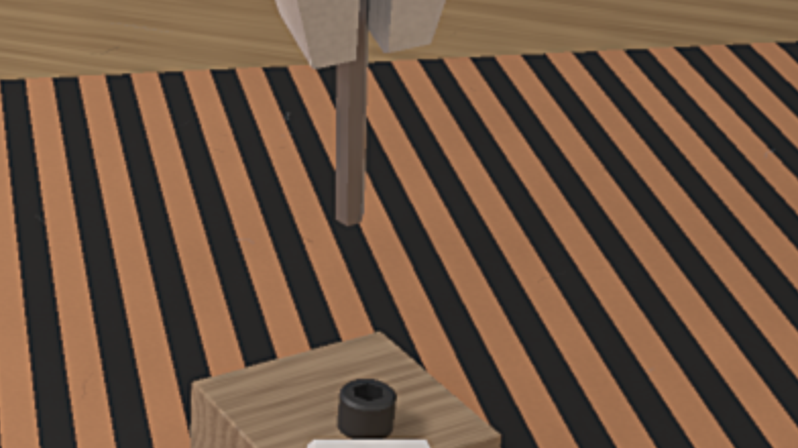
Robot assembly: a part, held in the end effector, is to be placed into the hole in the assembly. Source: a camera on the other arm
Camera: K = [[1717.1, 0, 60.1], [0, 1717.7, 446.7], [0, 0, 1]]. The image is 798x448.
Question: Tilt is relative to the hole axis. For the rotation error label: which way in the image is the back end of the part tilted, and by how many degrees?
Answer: Left, 2.7°
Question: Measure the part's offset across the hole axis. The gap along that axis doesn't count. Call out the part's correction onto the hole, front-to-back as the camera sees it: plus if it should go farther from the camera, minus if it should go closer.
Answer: +3 mm
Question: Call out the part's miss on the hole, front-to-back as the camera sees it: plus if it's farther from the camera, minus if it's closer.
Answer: -3 mm
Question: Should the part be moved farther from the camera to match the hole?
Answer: Yes
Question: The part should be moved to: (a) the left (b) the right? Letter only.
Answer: b
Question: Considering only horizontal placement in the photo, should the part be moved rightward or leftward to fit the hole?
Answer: It should be moved rightward.
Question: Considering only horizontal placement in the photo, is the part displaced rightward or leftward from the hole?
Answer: It's displaced leftward.
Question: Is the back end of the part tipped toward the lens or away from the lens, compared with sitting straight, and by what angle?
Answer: Toward the lens, 17.7°
